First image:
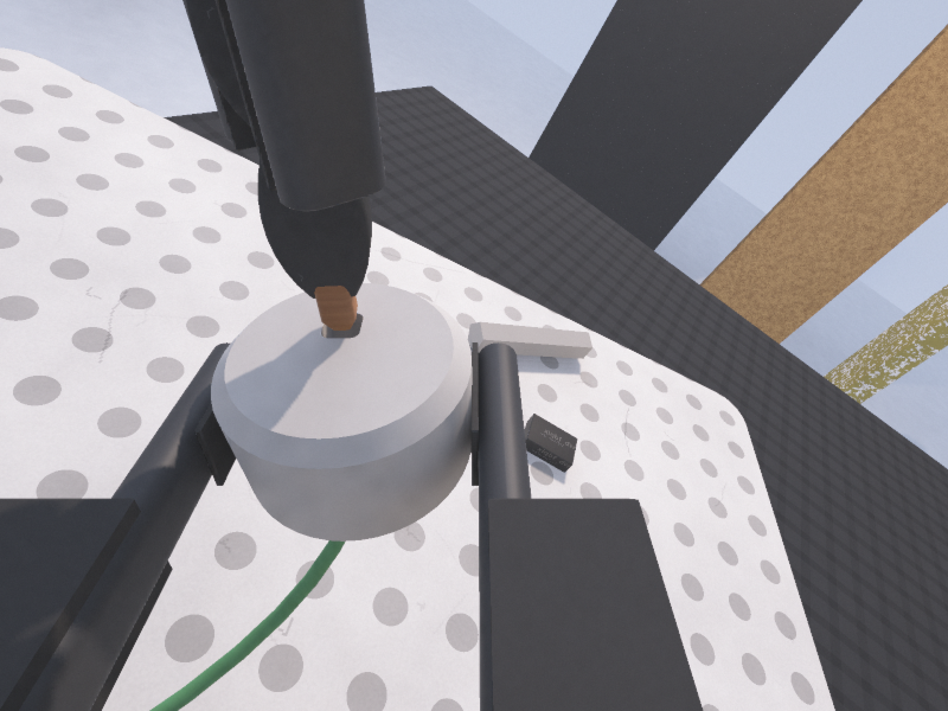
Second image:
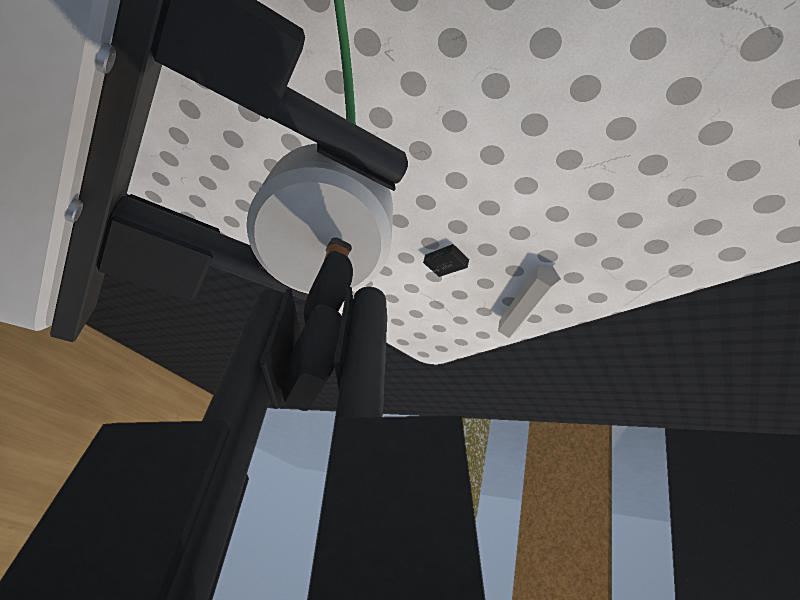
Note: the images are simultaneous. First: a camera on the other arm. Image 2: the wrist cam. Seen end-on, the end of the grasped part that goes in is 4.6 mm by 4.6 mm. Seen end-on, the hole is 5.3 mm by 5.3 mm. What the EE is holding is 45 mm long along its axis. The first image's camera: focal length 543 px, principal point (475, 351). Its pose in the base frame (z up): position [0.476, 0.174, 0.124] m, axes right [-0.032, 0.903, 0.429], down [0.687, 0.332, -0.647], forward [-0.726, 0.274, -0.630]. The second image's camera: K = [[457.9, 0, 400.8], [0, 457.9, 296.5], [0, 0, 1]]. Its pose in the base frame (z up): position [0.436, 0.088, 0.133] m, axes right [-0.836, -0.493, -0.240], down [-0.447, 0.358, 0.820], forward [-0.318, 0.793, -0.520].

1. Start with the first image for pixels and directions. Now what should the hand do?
Roll the grasped part 4 degrees clockwise, as seen from its back end. Then push it straight in.
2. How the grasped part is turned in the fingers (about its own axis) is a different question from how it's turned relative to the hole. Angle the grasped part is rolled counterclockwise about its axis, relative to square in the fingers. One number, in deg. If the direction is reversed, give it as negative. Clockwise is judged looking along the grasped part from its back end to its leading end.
-30
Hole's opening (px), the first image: (342, 325)
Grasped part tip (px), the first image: (342, 324)
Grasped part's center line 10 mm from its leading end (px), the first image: (329, 264)
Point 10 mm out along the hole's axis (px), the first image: (328, 265)
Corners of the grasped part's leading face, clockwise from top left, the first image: (334, 319), (352, 318), (350, 330), (332, 330)
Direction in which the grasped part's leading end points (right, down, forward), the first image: [0.00, 0.73, 0.69]
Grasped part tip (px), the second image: (338, 249)
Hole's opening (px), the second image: (338, 249)
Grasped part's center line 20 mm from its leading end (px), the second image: (326, 299)
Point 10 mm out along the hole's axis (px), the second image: (333, 272)
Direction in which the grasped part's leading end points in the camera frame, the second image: [0.00, -0.59, 0.81]
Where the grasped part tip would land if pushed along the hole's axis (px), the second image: (338, 249)
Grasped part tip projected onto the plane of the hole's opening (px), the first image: (342, 325)
